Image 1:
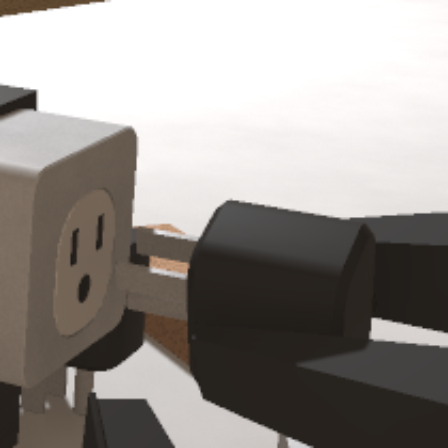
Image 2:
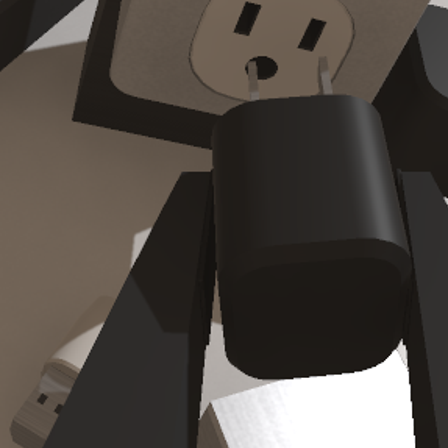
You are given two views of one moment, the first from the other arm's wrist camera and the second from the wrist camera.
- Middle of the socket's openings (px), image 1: (85, 262)
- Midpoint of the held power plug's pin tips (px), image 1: (127, 276)
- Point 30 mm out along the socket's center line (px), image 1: (220, 291)
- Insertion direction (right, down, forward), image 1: [-0.84, -0.18, 0.52]
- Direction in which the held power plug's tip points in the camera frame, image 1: [-0.87, -0.16, 0.46]
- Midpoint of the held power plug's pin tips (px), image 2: (287, 89)
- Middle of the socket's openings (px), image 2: (271, 46)
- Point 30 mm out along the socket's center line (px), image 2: (273, 167)
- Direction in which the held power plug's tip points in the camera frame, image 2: [-0.10, -0.69, 0.72]
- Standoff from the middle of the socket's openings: 8 mm
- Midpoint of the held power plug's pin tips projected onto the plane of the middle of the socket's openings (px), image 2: (286, 60)
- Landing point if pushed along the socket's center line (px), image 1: (92, 268)
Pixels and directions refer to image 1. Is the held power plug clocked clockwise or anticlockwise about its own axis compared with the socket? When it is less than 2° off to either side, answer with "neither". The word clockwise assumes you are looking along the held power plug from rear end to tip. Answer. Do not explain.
Anticlockwise
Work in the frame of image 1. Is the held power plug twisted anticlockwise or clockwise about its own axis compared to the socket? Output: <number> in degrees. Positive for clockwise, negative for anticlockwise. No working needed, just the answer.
-20
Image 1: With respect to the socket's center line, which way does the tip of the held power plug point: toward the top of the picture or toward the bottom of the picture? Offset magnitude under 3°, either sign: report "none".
none
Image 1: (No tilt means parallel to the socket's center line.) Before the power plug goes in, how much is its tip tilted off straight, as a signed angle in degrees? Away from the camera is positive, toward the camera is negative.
-4°
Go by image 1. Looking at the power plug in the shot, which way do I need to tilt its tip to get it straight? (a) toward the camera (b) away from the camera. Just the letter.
b
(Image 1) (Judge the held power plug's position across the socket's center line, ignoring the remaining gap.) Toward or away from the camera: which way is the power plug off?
Away from the camera
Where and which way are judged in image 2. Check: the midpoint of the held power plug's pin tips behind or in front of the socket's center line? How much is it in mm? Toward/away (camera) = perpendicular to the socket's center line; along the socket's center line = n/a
Behind, 4 mm
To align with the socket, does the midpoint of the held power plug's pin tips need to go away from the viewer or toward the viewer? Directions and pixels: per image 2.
Toward
